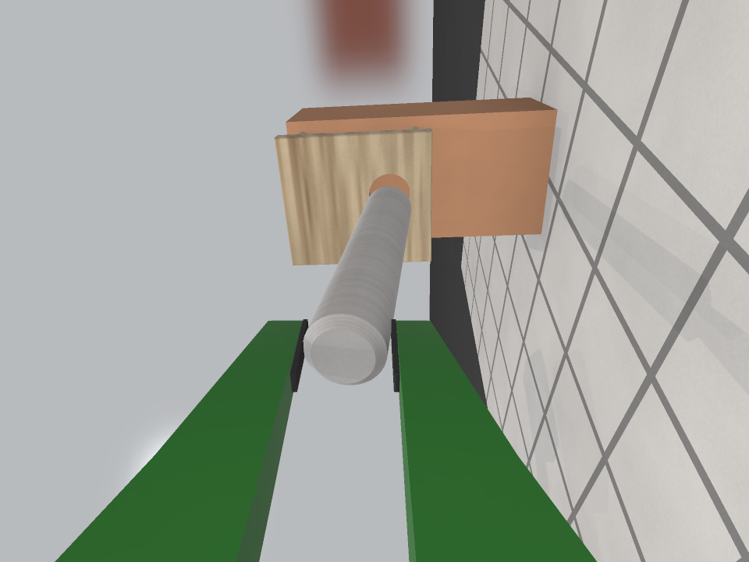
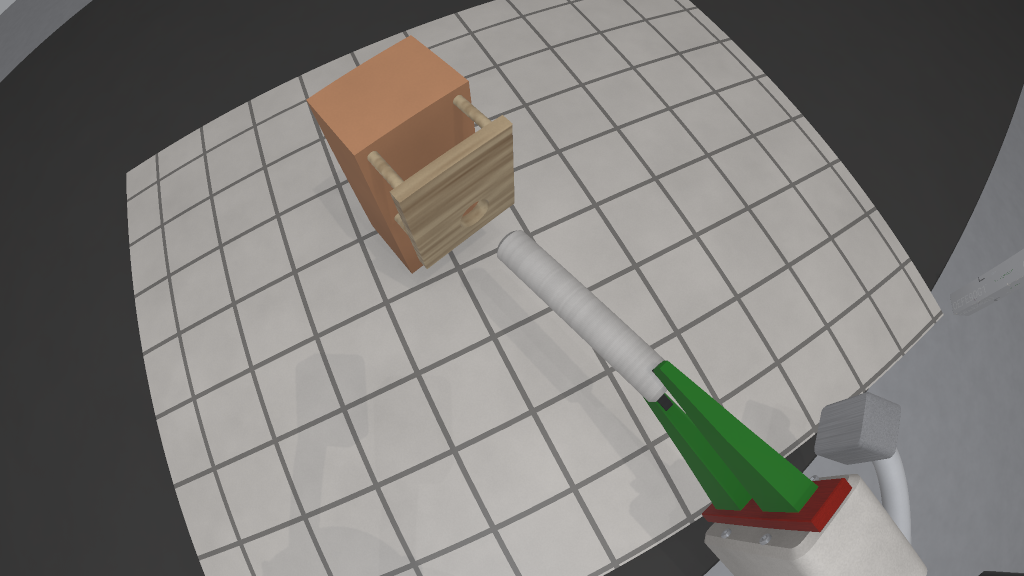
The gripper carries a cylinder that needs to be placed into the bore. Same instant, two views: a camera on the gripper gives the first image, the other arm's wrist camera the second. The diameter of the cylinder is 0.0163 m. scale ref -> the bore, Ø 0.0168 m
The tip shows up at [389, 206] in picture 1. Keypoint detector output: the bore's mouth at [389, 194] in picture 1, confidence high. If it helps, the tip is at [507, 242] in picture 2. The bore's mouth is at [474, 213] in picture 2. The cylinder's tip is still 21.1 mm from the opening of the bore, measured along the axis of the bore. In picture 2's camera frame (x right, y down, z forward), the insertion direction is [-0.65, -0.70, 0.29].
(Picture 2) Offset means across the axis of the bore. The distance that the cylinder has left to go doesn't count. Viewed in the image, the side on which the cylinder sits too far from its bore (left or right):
Right
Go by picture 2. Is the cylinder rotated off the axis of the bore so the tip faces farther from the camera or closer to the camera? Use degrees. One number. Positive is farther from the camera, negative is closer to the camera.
4
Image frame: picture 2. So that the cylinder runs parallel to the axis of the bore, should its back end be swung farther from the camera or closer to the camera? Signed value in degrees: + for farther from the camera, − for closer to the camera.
4
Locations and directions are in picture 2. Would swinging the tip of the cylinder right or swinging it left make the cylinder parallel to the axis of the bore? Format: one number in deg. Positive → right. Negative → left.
3
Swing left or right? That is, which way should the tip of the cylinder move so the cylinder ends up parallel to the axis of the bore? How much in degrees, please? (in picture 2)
Right, 3°
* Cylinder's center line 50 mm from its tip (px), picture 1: [372, 262]
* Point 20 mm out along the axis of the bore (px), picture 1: [389, 210]
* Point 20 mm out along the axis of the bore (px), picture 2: [503, 242]
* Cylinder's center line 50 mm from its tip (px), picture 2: [589, 317]
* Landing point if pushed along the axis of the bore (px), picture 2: [477, 211]
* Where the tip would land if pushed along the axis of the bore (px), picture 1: [389, 189]
